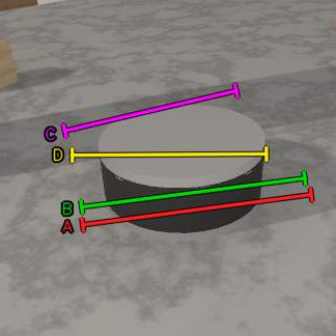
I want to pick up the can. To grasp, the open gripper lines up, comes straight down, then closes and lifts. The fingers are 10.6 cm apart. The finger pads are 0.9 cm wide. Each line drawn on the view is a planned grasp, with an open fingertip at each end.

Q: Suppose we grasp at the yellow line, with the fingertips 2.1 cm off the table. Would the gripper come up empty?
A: No
